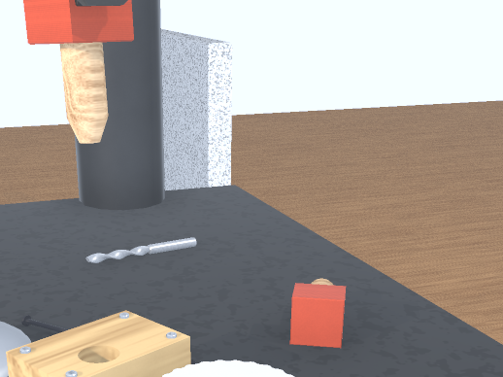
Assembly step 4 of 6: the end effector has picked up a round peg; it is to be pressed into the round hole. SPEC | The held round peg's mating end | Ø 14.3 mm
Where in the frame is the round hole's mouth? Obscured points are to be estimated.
[99, 354]

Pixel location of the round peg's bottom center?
[89, 142]

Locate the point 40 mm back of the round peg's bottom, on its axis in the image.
[79, 19]

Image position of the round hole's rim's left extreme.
[77, 355]

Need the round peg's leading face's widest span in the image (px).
21 px

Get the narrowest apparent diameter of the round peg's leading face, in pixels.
2 px

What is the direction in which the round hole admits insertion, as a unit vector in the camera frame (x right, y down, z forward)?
[0.00, 0.91, 0.42]

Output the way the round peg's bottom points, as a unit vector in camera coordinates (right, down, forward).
[0.03, 0.93, 0.36]

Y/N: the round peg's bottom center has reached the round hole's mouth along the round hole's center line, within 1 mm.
No

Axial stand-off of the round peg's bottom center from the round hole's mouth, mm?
82.1 mm

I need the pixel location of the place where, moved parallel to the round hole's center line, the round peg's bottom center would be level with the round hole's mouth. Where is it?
[102, 353]

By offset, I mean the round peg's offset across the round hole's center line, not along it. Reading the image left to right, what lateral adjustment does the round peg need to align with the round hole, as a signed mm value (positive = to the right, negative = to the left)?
-1.4 mm

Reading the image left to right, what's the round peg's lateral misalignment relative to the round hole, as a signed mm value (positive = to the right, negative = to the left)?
+1.4 mm

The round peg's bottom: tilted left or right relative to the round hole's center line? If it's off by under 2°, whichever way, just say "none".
none

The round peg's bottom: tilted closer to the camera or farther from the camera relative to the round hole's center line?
Closer

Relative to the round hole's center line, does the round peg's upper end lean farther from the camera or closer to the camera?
Farther
